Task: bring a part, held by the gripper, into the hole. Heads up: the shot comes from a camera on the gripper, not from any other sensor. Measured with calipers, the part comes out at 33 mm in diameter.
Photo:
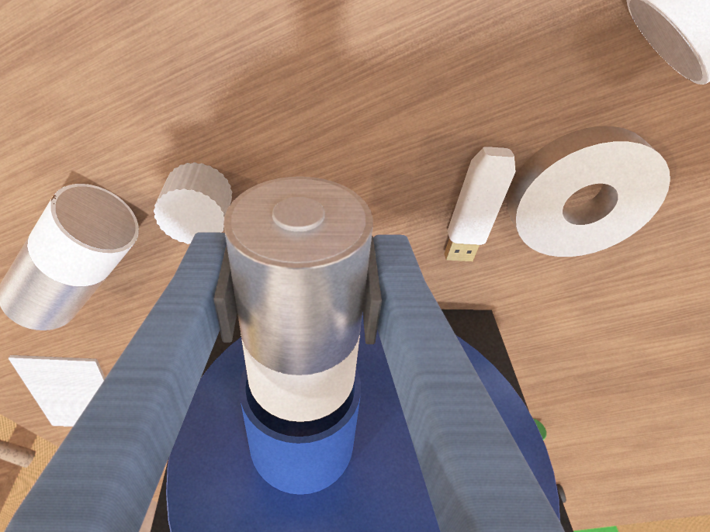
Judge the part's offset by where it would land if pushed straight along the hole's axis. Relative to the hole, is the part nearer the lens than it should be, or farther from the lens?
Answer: Nearer
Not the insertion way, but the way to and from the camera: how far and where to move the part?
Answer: 1.3 mm farther from the camera
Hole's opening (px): (300, 383)
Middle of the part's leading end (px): (301, 371)
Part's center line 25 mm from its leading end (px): (300, 319)
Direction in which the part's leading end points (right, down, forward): [-0.01, 0.75, 0.66]
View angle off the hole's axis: 32°
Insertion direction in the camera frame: [-0.01, 0.75, 0.66]
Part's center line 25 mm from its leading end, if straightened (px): (300, 319)
